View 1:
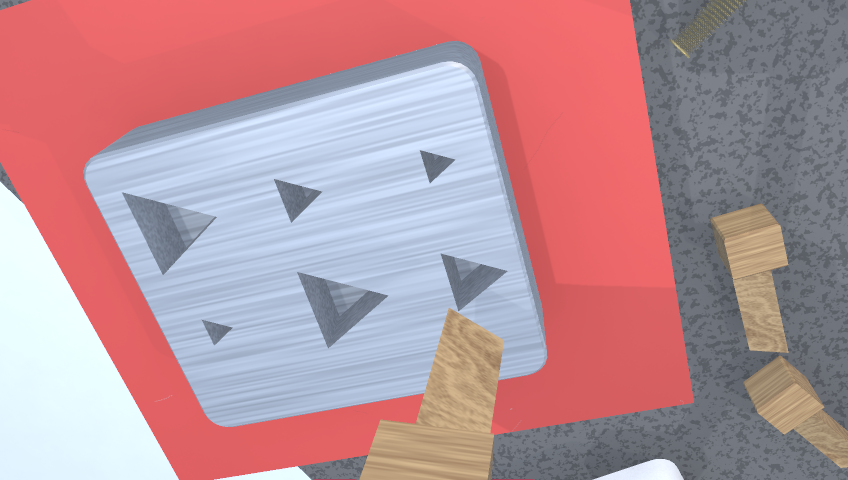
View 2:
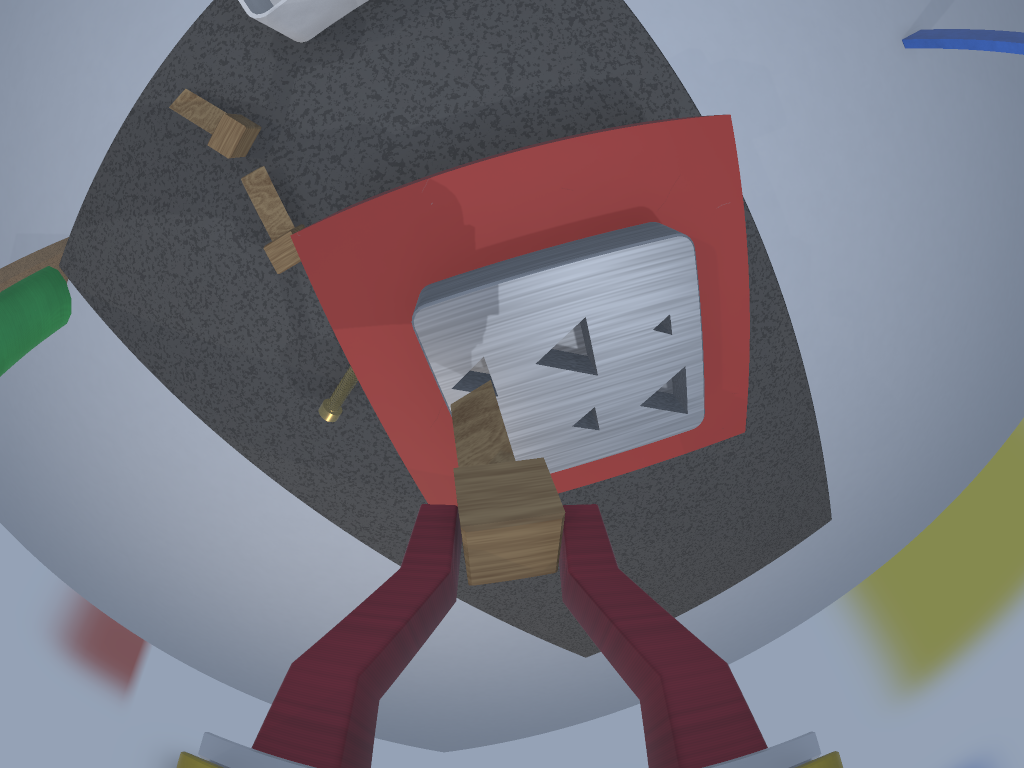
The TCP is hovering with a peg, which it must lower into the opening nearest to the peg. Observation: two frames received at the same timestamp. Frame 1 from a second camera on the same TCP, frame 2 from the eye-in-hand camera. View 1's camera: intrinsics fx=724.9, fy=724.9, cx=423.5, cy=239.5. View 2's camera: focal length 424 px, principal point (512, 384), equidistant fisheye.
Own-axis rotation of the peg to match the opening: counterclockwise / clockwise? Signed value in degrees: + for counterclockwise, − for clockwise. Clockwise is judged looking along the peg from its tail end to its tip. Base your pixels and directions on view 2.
16

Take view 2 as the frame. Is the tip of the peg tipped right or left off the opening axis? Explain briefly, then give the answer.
Tip at (477, 400)
50 mm back along its center line: (498, 489)
If it were straight, that would be at (482, 493)
The difference has a component of 16.4 px right
At about 3.42 px/mm, that's 16.4 / 3.42 = 4.8 mm
Its tail end leans asin(4.8 / 50) = 6° that way, so its tip points left
=> left

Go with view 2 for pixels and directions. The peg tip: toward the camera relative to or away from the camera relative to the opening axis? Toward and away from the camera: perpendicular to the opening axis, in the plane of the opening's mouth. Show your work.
View 2: tip at (477, 400), opening at (477, 381)
View 1: tip at (467, 334), opening at (468, 279)
Let g be the gap along the axis, d the offset away from view 2's camera, and s the offset to the right in view 2
s ≈ -0.5 mm
In view 2 it looks 7.7 mm out along the axis: 0.5 g + 0.86 d = 7.7
In view 1 it looks 15.9 mm out along the axis: 0.49 g - 0.87 d + 0.03 s = 15.9
Solving: g = 23.8 mm, d = -4.9 mm
=> toward

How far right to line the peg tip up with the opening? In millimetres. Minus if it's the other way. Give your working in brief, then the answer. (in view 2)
Tip at (477, 400), opening at (477, 381)
Gap along the axis ≈ 23.6 mm
Pushed straight in, it lands at (476, 371)
Its miss has a component of 1.1 px left
Scale that way ≈ 2.28 px/mm
Offset = 1.1 / 2.28 = 0.5 mm
=> 0.5

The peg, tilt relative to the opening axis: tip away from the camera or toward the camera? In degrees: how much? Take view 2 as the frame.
away, 1°

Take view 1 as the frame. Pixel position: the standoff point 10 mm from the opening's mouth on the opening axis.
(467, 295)

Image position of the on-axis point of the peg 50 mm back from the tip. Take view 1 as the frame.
(438, 460)

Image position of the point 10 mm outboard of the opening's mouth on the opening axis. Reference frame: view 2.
(478, 392)

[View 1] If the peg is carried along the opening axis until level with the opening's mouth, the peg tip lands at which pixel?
(469, 292)

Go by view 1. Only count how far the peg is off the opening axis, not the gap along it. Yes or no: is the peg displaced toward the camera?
No

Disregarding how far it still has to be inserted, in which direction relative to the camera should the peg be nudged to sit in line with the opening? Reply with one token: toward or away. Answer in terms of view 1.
toward

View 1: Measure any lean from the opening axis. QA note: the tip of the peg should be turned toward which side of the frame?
Left

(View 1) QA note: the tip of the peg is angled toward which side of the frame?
Right

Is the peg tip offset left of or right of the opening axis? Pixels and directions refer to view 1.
right

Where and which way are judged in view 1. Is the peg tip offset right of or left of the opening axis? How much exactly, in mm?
right, 0.6 mm
